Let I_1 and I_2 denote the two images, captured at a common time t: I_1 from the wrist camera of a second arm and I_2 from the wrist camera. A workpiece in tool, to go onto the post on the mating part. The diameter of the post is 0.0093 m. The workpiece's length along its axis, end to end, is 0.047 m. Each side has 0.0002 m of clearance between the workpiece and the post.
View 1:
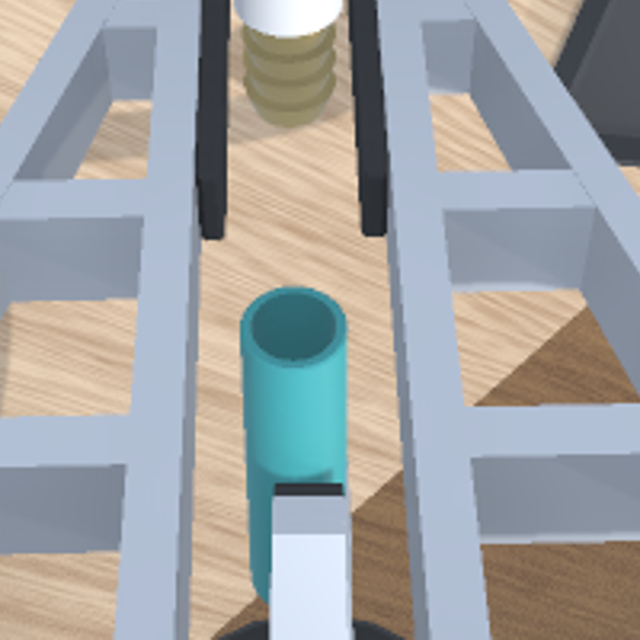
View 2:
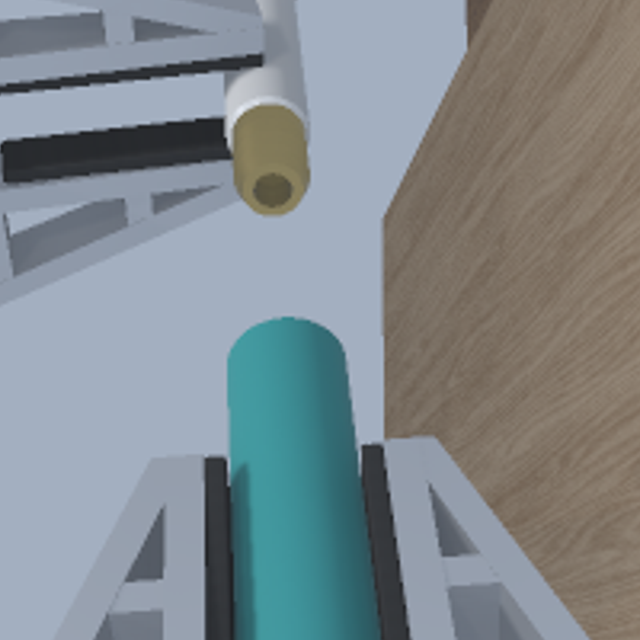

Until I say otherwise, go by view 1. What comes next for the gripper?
It's lined up and straight, so push it straight on.
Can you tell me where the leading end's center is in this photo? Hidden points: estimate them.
(293, 326)
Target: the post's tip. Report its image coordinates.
(289, 102)
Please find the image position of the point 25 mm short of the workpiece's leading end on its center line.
(295, 464)
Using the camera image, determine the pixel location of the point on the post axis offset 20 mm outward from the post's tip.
(292, 242)
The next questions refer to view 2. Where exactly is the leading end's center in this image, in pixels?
(286, 364)
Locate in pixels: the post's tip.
(272, 190)
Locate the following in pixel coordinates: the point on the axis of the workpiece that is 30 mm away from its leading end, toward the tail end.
(303, 573)
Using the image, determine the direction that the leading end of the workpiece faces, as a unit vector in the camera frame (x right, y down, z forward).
[-0.06, -0.67, 0.74]
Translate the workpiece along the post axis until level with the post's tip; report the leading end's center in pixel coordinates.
(272, 190)
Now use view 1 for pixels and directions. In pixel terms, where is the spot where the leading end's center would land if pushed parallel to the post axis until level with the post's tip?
(289, 102)
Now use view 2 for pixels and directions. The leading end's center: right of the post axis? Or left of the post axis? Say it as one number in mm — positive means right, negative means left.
0.0
